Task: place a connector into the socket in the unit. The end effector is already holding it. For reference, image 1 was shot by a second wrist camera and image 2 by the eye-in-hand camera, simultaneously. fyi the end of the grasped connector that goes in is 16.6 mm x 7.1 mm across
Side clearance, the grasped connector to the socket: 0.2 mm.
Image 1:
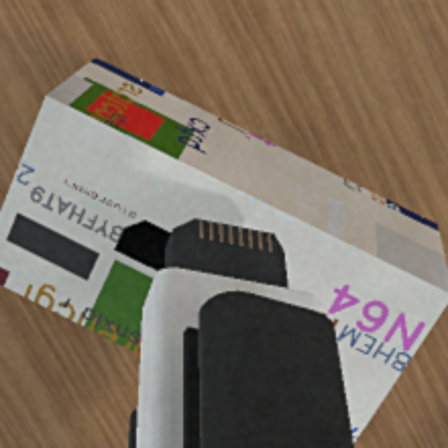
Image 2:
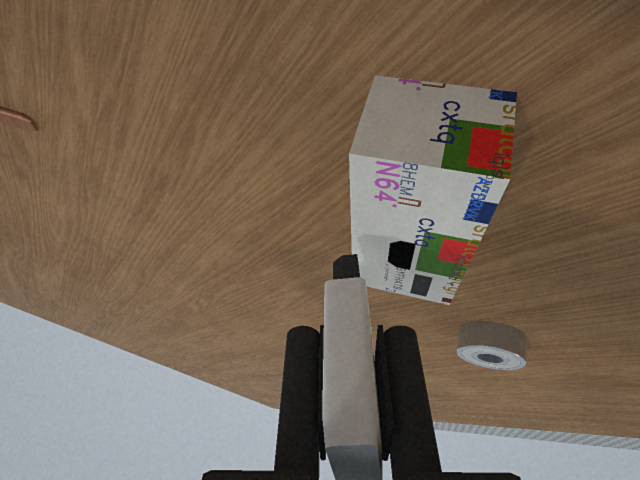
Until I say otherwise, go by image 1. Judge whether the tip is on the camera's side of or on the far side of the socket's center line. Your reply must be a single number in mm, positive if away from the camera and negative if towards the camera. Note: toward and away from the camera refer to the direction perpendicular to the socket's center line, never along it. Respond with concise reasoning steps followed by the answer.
Image 1: tip at x=227, y=241, socket at x=168, y=254
Image 2: tip at x=347, y=275, socket at x=400, y=255
Let g be the gap along the axis, d the offset away from image 1's camera, and s the offset to the right in image 1
s ≈ 7.6 mm
In image 1 it looks -5.3 mm out along the axis: 0.47 g + 0.88 d - 0.05 s = -5.3
In image 2 it looks 8.9 mm out along the axis: 0.87 g - 0.05 d - 0.49 s = 8.9
Solving: g = 13.8 mm, d = -12.9 mm
Answer: -12.9

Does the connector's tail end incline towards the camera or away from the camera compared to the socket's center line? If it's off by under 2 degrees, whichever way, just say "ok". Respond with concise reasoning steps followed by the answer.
Tip at x=227, y=241
10 mm back along its center line: x=230, y=295
If it were straight, that would be at x=217, y=272
The difference has a component of 19.2 px away from the camera
At about 6.63 px/mm, that's 19.2 / 6.63 = 2.9 mm
Its tail end leans asin(2.9 / 10) = 17° that way, so its tip points towards the camera
Answer: away

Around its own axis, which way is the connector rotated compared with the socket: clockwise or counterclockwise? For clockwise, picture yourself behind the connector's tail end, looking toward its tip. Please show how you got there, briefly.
Across its tip, its midline runs from x=171, y=230 to x=282, y=252
Matched to the socket, that would run from x=173, y=226 to x=279, y=256
So it's rolled about 7° counterclockwise
Answer: counterclockwise

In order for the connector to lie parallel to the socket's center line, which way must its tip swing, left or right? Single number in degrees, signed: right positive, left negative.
17
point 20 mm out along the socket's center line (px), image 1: x=140, y=313
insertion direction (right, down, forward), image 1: [0.21, -0.33, 0.92]
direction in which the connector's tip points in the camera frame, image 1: [0.02, -0.66, 0.75]
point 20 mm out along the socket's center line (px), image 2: x=387, y=313
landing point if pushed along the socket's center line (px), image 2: x=358, y=235
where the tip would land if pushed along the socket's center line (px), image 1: x=239, y=205
